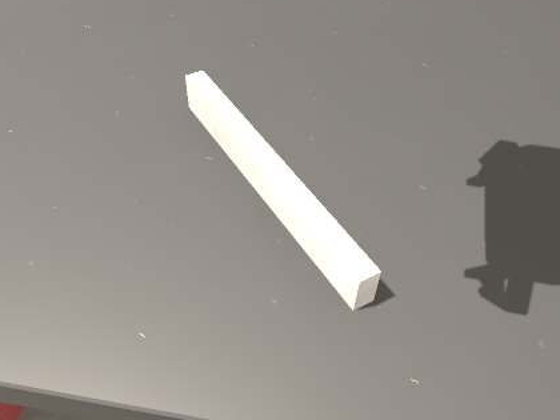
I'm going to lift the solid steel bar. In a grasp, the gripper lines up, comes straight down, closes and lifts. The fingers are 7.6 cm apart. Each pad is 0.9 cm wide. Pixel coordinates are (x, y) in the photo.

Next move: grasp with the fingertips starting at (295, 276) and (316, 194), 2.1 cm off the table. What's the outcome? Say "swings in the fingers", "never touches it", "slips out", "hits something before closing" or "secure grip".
swings in the fingers
